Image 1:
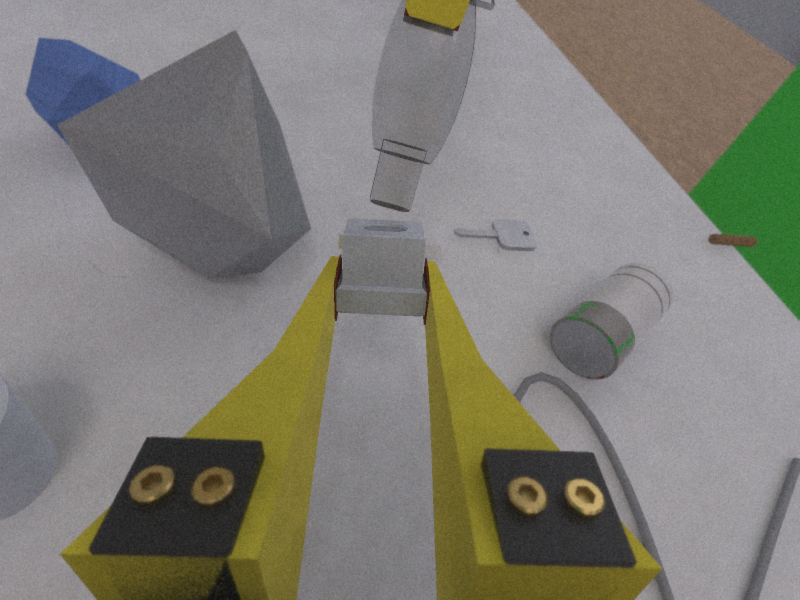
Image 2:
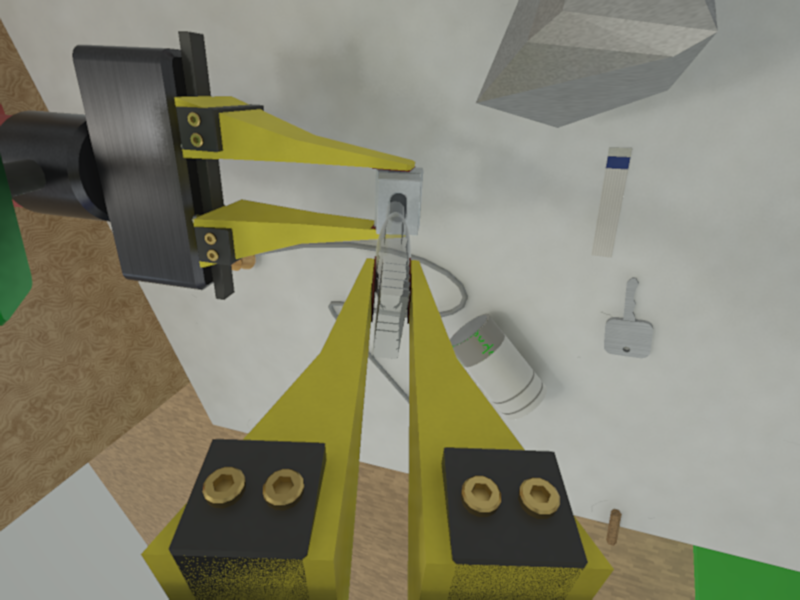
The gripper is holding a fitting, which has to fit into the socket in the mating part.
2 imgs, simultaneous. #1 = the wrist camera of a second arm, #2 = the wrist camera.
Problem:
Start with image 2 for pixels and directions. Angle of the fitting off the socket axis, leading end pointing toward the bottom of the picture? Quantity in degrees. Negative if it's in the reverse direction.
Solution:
-11
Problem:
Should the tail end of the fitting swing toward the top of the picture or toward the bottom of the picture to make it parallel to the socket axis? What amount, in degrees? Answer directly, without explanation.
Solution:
11° up
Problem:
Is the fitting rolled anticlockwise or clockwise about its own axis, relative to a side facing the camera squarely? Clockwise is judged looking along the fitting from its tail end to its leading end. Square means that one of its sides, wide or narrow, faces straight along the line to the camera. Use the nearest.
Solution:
clockwise
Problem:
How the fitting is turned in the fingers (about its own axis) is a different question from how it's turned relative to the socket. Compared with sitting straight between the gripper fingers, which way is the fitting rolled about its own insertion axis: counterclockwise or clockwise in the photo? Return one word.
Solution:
clockwise
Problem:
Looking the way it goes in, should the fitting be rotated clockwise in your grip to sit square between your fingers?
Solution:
No
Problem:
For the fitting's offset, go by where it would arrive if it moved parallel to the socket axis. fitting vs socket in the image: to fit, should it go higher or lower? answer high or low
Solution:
high
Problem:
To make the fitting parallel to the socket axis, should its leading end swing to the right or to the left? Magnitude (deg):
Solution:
1° left
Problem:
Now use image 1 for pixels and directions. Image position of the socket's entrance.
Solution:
(384, 227)
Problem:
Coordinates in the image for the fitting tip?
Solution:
(389, 205)
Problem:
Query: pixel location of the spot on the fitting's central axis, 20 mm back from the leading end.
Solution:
(407, 133)
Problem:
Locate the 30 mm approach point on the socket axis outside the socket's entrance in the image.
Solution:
(390, 117)
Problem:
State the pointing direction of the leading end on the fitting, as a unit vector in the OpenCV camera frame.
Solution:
[-0.25, 0.88, 0.40]
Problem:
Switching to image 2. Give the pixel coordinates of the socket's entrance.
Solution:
(398, 208)
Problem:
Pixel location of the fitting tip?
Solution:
(394, 214)
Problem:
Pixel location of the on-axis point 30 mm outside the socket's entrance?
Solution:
(398, 229)
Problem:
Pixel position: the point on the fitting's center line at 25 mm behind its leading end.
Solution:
(393, 246)
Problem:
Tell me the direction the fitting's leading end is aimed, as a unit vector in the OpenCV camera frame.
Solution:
[0.01, -0.60, 0.80]
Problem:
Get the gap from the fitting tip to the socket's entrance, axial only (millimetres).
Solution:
7
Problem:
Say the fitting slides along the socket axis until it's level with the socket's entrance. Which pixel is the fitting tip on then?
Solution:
(394, 210)
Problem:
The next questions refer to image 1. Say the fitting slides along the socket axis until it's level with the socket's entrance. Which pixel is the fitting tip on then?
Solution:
(388, 229)
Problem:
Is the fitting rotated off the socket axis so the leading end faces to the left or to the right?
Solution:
left
